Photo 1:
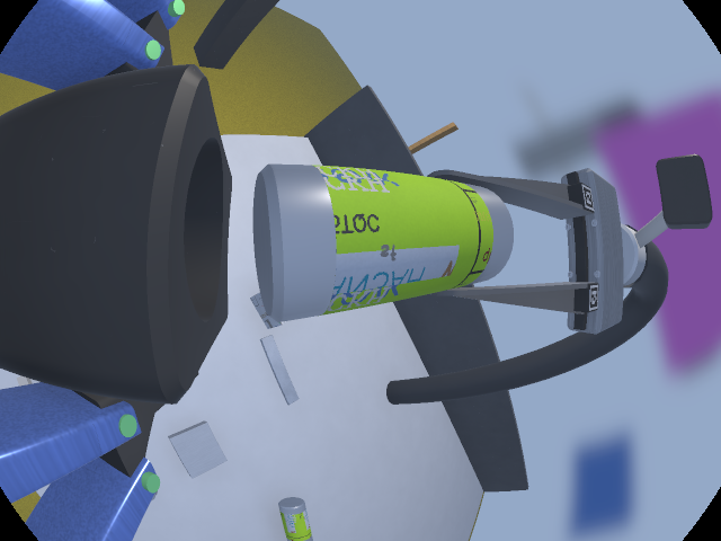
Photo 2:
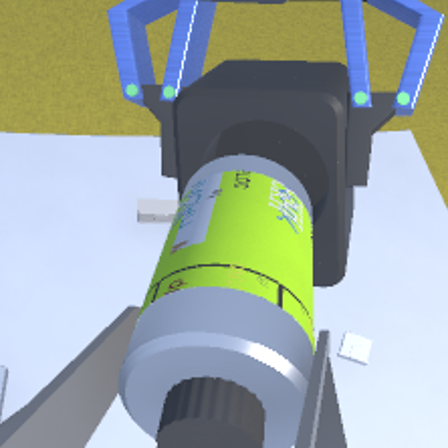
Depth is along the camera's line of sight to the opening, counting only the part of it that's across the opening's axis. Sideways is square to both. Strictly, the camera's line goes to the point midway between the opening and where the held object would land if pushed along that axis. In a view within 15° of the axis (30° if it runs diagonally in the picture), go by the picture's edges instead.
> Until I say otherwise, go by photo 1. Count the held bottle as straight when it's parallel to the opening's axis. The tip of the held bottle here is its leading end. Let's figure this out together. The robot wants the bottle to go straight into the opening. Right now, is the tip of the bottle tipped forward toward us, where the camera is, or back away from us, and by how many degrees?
Forward toward us, 7 degrees.
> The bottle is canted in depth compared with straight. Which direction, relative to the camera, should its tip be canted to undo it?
Away from the camera
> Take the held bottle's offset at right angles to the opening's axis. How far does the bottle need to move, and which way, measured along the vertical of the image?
3.7 mm toward the top
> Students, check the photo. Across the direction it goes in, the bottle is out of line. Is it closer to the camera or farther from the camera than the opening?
Farther
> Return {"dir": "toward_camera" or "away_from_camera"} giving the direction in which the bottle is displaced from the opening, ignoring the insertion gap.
{"dir": "away_from_camera"}
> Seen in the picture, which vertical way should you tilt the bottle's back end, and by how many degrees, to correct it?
Down, 6°
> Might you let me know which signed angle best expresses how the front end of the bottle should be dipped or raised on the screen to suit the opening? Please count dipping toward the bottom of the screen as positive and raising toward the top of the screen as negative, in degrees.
-6°
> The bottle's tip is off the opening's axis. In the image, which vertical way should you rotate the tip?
Up
